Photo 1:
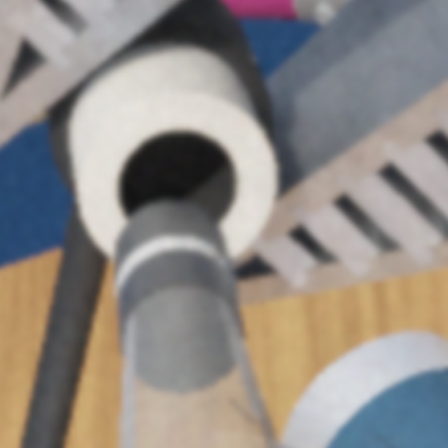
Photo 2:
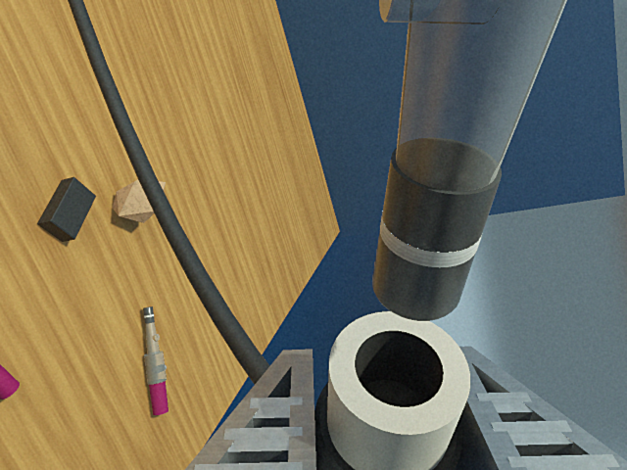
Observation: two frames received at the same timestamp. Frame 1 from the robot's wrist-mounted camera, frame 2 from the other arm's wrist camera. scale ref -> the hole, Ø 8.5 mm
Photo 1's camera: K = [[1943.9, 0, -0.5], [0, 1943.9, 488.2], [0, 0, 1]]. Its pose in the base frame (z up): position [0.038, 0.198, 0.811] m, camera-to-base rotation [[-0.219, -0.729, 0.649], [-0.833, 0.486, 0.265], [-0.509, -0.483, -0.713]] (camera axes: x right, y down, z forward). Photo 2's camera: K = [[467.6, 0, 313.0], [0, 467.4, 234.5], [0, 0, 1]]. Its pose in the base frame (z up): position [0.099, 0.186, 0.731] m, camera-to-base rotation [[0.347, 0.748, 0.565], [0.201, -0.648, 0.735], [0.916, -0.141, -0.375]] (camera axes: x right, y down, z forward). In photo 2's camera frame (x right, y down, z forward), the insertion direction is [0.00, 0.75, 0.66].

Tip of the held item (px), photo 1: (170, 252)
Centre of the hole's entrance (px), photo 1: (177, 187)
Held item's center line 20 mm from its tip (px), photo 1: (190, 399)
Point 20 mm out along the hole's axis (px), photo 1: (212, 314)
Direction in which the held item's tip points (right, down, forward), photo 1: [0.02, -0.51, 0.86]
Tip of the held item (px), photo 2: (415, 289)
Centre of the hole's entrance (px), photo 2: (398, 366)
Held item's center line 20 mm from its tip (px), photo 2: (472, 50)
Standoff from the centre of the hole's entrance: 9 mm
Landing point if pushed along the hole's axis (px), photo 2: (401, 353)
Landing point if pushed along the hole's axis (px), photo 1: (156, 196)
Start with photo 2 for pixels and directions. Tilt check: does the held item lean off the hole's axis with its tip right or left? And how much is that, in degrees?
Left, 1 degree
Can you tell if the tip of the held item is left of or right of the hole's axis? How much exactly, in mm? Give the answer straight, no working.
0 mm
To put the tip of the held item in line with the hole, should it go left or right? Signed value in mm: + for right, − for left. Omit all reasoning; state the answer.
0
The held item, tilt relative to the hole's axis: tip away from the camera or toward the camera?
Toward
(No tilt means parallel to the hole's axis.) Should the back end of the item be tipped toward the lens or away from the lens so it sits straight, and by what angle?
Toward the lens, 2°
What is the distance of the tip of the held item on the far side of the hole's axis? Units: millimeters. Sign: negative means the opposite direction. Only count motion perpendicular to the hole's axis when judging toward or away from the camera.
2
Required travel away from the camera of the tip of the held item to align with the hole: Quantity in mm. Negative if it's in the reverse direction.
-2
